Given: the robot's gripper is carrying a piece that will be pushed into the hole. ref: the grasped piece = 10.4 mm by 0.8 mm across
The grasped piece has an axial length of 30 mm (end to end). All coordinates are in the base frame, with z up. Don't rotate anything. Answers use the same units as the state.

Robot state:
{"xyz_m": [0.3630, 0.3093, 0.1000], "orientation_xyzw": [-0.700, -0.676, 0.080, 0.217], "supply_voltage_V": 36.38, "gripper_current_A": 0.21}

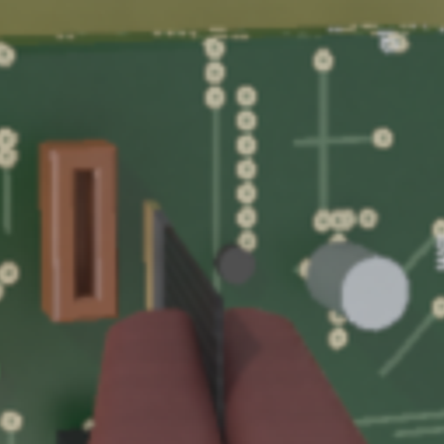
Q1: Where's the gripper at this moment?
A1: [0.3630, 0.3093, 0.1000]
